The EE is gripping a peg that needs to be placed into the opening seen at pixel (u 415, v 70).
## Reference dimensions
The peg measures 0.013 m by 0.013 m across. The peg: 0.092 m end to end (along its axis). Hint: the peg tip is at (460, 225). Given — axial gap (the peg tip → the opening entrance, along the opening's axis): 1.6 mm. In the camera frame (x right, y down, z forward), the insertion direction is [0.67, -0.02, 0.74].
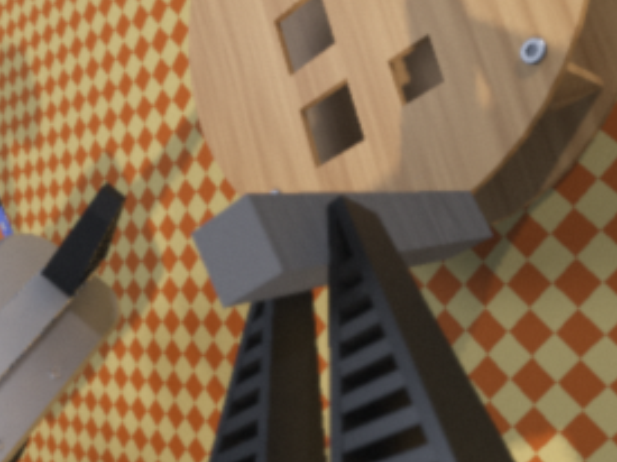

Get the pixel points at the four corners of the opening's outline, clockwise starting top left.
(387, 61), (428, 33), (444, 81), (401, 107)
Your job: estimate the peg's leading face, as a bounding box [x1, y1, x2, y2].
[428, 190, 493, 258]
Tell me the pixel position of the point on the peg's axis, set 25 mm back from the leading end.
(419, 229)
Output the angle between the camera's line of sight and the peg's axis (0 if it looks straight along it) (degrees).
21
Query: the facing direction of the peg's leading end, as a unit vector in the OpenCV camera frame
[0.55, -0.09, 0.83]
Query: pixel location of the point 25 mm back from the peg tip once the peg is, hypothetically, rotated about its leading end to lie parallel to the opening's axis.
(405, 223)
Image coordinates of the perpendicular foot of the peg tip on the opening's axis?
(411, 69)
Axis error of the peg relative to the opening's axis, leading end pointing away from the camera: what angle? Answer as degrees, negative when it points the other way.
9
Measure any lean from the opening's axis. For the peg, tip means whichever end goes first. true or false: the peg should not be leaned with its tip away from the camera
true
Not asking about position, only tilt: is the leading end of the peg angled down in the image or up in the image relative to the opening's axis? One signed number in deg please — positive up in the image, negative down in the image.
1
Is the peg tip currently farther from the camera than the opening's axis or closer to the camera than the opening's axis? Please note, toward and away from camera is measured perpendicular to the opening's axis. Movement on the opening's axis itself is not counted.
Closer
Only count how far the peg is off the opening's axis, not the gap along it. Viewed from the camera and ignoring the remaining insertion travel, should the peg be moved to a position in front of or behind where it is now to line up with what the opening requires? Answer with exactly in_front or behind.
behind
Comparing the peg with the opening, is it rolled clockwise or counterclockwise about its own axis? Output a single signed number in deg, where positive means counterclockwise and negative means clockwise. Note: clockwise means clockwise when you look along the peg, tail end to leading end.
7
